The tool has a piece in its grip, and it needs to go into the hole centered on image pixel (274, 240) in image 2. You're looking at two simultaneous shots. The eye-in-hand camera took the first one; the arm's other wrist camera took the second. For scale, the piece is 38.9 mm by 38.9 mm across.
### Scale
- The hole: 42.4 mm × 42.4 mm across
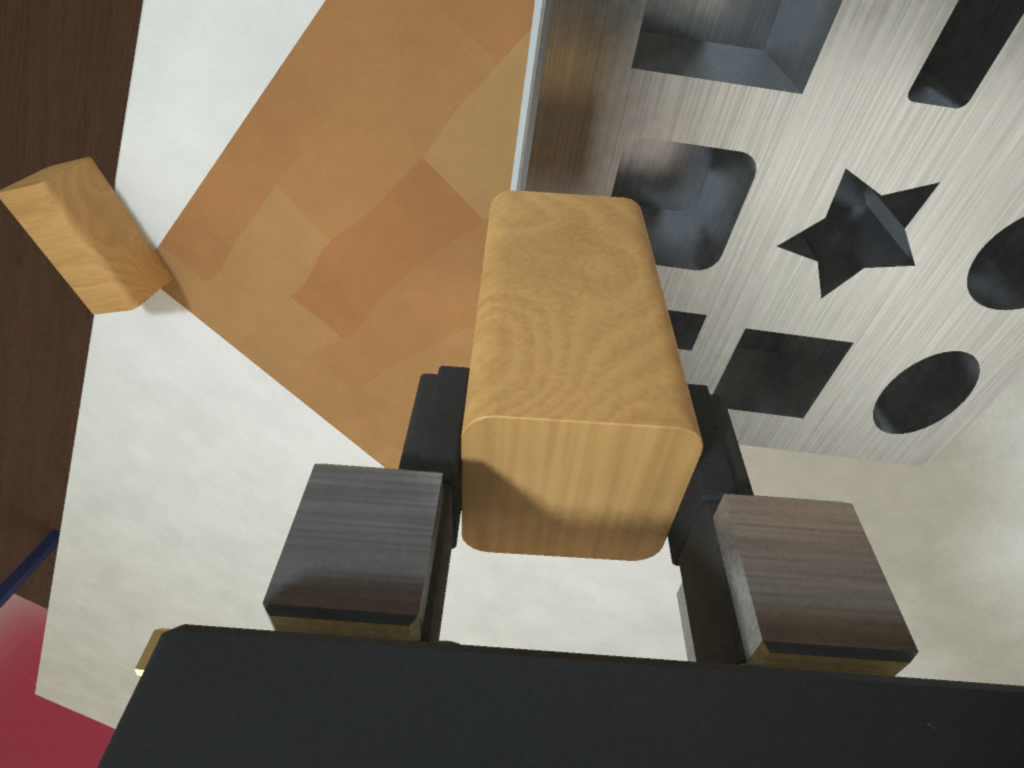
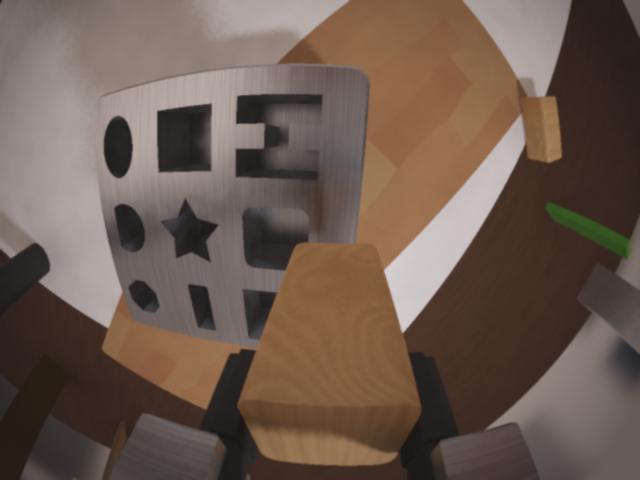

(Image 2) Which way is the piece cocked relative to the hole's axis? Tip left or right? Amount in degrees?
Right, 1°
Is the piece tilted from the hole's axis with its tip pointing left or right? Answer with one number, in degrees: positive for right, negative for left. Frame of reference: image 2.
1
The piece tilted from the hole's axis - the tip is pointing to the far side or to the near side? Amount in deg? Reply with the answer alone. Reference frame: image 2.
Near side, 1°
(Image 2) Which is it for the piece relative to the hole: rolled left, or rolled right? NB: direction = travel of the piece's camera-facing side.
Left
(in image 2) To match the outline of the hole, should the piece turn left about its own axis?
No
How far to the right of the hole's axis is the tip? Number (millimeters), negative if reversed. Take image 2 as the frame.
37.3
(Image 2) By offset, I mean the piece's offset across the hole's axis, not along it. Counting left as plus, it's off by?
-37.3 mm
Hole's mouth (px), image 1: x=674, y=209
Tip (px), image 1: x=559, y=261
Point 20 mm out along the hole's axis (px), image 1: x=683, y=240
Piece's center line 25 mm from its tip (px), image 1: x=562, y=316
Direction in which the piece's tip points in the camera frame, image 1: [0.03, -0.68, 0.73]
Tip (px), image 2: x=335, y=280
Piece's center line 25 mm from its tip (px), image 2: x=334, y=313
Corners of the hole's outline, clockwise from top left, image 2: x=241, y=206, x=309, y=209, x=307, y=272, x=245, y=266
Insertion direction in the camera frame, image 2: [0.05, -0.37, 0.93]
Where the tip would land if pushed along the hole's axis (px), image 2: x=335, y=245
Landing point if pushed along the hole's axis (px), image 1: x=558, y=191
